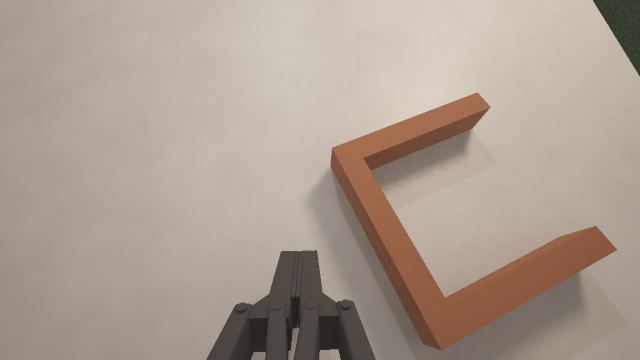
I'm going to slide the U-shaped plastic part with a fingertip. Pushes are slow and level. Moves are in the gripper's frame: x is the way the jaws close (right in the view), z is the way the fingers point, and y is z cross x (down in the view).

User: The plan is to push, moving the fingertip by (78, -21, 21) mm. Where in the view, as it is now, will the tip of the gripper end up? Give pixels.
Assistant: (422, 213)

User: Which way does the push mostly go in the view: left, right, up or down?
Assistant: right

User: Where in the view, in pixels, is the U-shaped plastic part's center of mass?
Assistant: (434, 210)

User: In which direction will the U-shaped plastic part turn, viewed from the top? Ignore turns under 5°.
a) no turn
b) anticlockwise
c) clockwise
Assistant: a

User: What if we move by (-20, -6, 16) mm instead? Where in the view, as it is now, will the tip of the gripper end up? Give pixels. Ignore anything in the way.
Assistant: (269, 241)

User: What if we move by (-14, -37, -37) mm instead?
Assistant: (259, 248)

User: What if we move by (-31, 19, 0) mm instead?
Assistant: (249, 291)
